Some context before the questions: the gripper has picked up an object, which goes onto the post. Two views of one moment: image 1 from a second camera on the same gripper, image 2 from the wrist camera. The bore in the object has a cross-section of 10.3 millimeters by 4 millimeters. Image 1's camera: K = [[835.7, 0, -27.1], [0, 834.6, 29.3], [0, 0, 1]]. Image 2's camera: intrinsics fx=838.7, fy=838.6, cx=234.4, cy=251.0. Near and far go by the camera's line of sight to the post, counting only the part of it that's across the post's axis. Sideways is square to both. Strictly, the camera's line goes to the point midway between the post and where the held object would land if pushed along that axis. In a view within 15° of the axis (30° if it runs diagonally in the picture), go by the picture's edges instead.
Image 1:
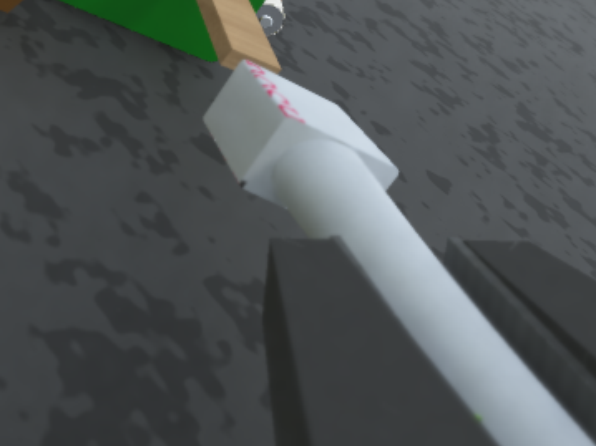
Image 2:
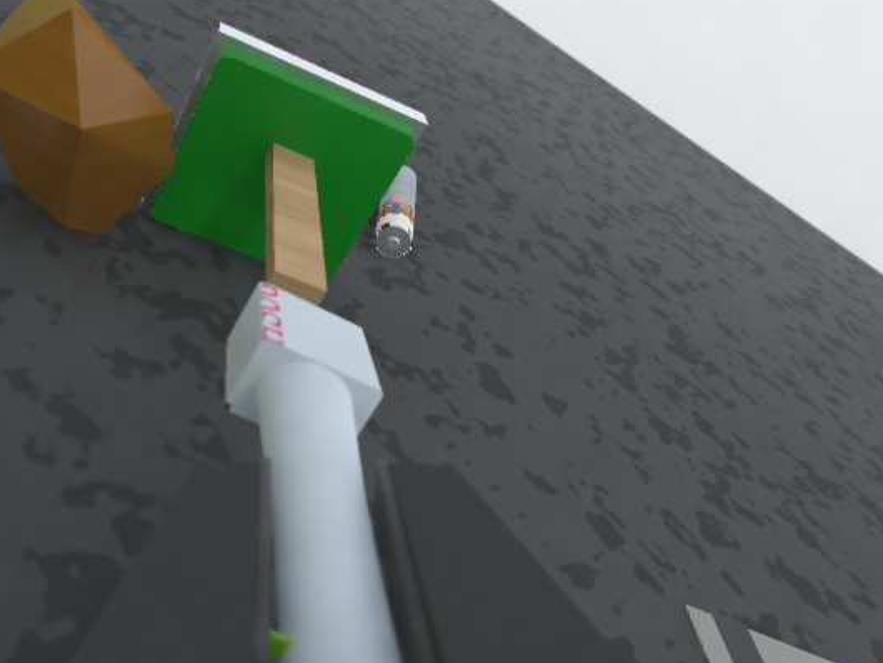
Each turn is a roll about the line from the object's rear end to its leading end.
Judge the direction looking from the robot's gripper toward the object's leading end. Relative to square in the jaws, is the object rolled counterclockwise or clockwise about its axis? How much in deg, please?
clockwise, 28 degrees

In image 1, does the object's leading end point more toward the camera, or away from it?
away

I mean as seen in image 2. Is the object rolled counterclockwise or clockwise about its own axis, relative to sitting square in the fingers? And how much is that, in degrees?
clockwise, 28 degrees

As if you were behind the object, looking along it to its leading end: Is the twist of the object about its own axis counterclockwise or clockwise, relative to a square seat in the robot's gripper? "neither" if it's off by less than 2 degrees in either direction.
clockwise

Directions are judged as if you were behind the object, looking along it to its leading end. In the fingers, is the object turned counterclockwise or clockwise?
clockwise
